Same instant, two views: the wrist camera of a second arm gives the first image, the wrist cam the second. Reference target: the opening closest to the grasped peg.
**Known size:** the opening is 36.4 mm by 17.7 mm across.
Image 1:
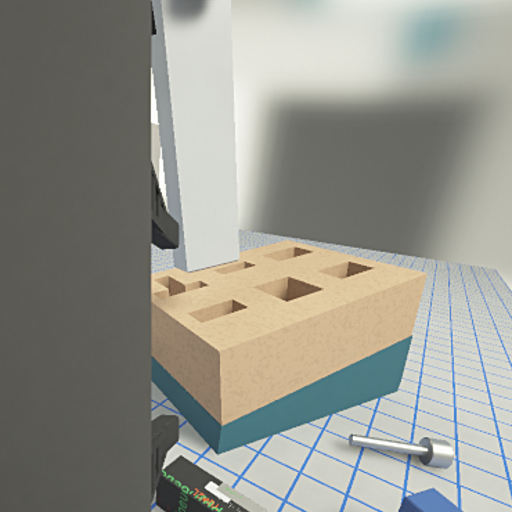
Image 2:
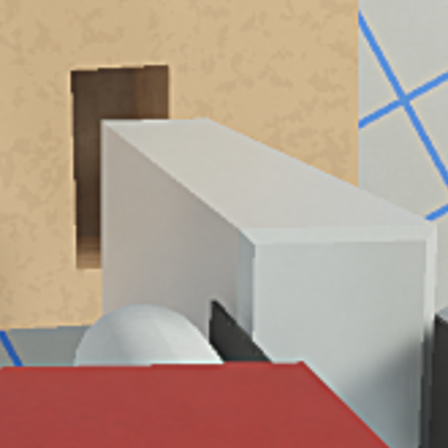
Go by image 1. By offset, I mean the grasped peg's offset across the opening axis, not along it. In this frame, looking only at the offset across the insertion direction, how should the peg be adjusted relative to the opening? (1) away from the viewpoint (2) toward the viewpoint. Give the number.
1

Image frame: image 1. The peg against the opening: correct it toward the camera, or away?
away

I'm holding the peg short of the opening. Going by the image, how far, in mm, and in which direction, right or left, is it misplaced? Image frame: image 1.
6 mm, left

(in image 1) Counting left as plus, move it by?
-6 mm

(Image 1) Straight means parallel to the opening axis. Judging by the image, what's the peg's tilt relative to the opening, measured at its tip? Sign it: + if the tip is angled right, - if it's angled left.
2°

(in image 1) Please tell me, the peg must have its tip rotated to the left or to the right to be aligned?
To the left.

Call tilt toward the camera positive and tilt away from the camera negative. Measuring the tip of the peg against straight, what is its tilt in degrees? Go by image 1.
+3°

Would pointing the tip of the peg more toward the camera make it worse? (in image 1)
Yes
